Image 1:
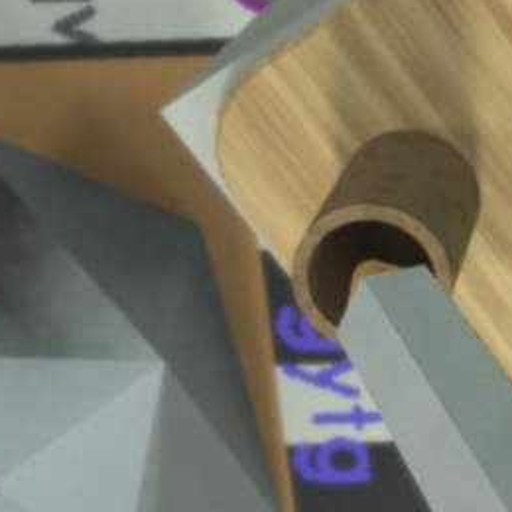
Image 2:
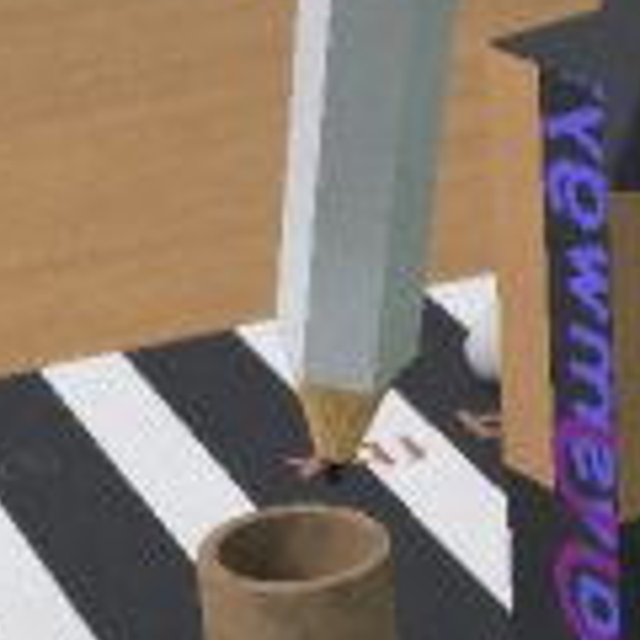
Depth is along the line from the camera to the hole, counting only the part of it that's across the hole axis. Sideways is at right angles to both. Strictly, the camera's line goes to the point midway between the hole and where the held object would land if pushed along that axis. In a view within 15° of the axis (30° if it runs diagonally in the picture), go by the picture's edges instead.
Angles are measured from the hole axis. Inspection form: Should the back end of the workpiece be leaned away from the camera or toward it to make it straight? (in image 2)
The back end should be leaned 21° away from the camera.
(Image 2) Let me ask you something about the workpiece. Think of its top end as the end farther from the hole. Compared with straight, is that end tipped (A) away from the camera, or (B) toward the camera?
B
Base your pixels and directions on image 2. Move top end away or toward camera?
away
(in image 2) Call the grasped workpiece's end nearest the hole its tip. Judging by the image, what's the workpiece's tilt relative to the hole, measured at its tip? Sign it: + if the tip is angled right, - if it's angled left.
-6°
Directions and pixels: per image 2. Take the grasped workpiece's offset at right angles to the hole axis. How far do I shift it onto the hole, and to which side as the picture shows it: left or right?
3 mm to the left
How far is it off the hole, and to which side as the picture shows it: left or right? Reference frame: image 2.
3 mm to the right
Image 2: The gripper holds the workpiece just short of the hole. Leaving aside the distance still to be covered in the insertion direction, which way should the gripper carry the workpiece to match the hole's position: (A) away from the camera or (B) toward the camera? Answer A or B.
B
